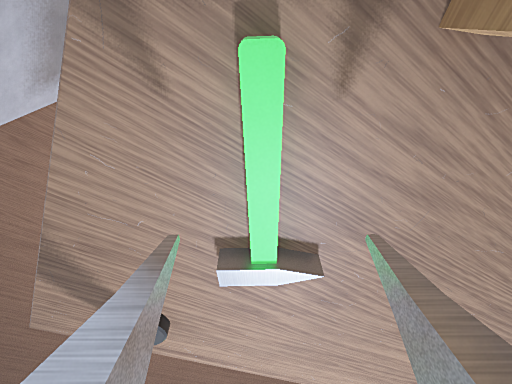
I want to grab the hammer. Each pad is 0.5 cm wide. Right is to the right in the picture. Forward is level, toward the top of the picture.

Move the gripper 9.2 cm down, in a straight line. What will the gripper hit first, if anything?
The table
